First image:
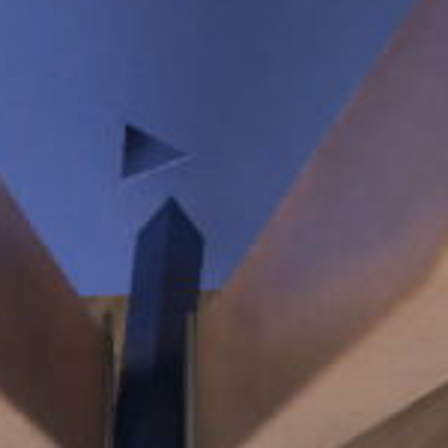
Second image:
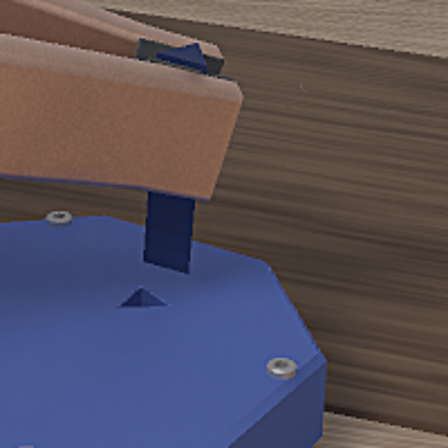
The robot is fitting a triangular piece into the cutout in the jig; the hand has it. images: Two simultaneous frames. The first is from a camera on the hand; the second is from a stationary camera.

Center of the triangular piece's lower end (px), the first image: x=171, y=222
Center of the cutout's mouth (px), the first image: x=145, y=155
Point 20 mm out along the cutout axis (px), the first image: x=148, y=258
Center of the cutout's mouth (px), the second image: x=143, y=299
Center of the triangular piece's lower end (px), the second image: x=170, y=261
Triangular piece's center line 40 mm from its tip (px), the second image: x=184, y=97
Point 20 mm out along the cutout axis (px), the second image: x=142, y=216
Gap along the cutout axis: 7 mm
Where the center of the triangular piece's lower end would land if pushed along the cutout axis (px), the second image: x=170, y=289
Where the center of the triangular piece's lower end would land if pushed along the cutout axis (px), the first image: x=169, y=188

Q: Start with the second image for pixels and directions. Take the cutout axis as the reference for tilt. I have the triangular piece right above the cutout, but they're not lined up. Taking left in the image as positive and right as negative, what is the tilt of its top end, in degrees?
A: -4°

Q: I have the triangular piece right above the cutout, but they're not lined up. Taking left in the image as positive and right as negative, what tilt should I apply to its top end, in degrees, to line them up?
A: 4°

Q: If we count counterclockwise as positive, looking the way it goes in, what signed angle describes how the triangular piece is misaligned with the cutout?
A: -26°

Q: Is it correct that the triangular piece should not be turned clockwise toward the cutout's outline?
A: Yes

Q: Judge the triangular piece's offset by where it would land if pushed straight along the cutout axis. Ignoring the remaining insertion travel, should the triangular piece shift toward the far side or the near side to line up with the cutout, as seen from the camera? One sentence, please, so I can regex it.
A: It should shift toward the near side.

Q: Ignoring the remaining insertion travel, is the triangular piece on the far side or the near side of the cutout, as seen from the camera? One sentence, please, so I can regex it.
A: It is on the far side.

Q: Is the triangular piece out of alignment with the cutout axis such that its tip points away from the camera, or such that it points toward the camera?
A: Away

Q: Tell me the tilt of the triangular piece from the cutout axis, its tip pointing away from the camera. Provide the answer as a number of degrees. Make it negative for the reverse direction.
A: +6
